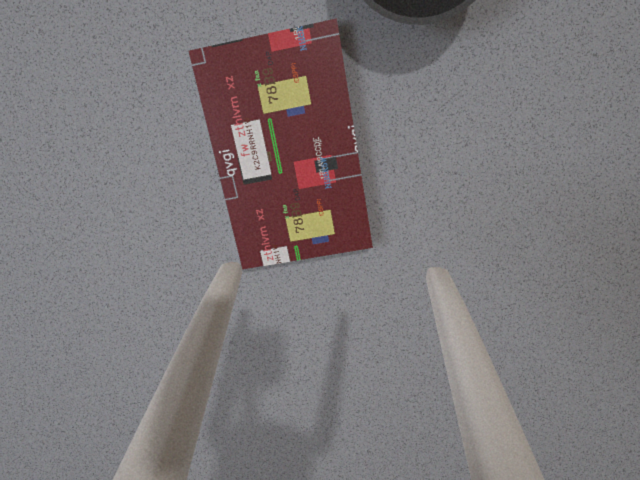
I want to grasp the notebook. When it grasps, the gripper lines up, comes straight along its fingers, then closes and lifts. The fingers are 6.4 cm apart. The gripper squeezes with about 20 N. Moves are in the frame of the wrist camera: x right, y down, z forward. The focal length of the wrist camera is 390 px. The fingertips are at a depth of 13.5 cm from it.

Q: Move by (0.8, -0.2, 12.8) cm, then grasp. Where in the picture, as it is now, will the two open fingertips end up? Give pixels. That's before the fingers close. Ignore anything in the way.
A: (291, 252) and (386, 254)

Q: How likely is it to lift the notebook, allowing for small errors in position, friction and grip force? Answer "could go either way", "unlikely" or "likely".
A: unlikely

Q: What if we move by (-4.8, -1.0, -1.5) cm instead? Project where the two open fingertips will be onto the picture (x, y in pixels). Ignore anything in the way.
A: (76, 241) and (281, 245)

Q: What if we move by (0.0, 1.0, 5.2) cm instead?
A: (263, 281) and (396, 285)

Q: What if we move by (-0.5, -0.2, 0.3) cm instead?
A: (228, 262) and (410, 266)

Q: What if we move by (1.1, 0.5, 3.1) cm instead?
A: (280, 275) and (431, 279)
